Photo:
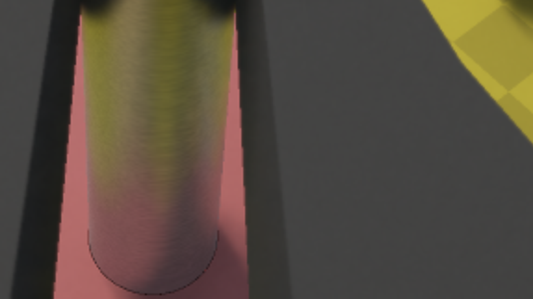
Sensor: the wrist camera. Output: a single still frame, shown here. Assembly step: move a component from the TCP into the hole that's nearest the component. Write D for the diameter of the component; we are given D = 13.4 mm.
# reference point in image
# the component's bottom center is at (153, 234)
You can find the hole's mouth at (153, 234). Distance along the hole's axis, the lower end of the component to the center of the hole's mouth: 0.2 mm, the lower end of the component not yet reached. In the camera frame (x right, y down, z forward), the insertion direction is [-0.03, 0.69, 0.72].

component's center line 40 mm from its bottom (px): (158, 3)
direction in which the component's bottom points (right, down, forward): [-0.03, 0.69, 0.72]
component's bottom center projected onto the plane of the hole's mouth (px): (153, 235)
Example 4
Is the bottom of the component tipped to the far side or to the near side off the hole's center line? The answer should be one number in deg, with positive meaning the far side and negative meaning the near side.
0
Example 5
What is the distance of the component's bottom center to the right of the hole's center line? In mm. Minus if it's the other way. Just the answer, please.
0.0
